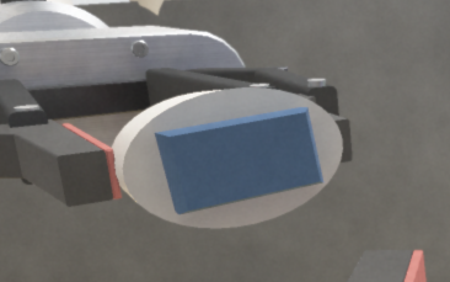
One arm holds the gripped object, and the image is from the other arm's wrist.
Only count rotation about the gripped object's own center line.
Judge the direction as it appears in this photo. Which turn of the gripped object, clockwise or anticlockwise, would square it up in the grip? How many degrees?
clockwise, 4°
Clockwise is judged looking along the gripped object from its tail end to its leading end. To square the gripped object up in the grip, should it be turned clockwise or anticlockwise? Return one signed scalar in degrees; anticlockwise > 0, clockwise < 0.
4
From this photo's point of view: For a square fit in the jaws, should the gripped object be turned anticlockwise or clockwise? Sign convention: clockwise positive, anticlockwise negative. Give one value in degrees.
4
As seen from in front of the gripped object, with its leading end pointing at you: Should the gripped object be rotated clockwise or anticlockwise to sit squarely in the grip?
clockwise
